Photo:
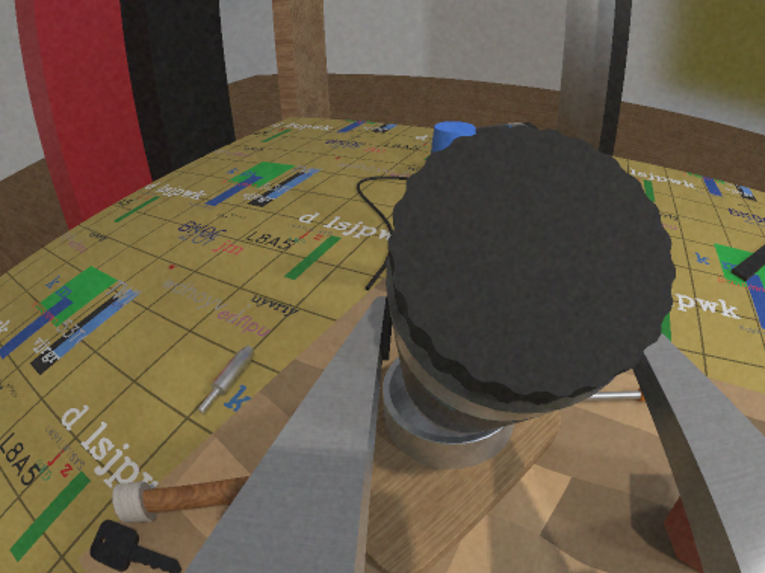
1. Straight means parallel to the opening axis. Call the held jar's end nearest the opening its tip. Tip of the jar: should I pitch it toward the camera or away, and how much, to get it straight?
Toward, 32.1°

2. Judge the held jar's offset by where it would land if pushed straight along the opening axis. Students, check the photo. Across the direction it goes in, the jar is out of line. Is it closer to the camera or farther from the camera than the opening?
Closer

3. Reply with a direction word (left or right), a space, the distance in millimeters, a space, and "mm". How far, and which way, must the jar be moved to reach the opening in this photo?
left 6.1 mm

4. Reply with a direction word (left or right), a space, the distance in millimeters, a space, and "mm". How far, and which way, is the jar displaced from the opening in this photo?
right 6.1 mm

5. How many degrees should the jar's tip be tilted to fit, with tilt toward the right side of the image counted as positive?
4.4°
